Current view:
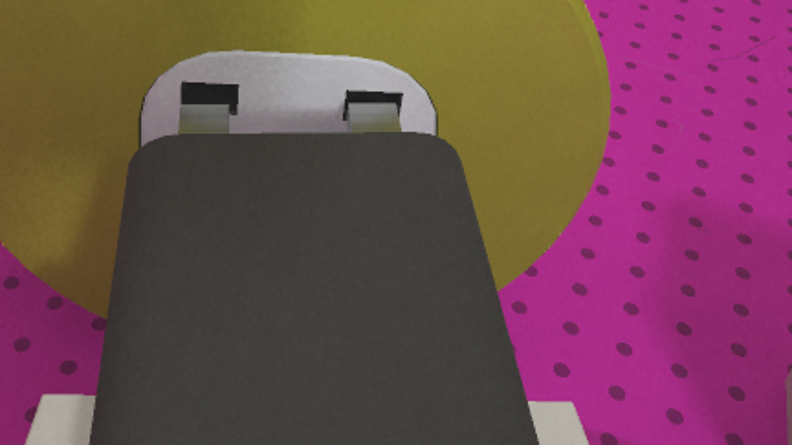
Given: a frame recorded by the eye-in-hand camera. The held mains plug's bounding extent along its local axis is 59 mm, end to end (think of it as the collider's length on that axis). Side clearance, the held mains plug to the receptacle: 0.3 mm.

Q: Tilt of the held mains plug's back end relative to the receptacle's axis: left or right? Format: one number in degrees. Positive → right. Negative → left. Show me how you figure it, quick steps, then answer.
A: Tip at (286, 166)
30 mm back along its center line: (297, 359)
If it were straight, that would be at (287, 362)
The difference has a component of 9.6 px right
At about 9.02 px/mm, that's 9.6 / 9.02 = 1.1 mm
Its back end leans asin(1.1 / 30) = 2° that way, so its tip points left
Answer: 2
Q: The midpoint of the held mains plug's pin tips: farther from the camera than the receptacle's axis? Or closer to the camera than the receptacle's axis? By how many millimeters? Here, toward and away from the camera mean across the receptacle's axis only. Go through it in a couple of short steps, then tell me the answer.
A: Tip at (286, 166), receptacle at (286, 154)
Gap along the axis ≈ 2.4 mm
Pushed straight in, it lands at (286, 154)
Its miss has a component of 0.5 px closer to the camera
Scale that way ≈ 5.29 px/mm
Offset = 0.5 / 5.29 = 0.1 mm
Answer: 0.1 mm closer
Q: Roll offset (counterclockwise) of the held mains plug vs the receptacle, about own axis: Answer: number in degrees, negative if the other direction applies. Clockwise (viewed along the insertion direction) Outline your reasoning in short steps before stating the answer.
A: Across its tip, its midline runs from (183, 167) to (389, 165)
Matched to the receptacle, that would run from (183, 164) to (388, 169)
So it's rolled about 3° counterclockwise
Answer: 3
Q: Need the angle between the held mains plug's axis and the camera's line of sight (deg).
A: 44
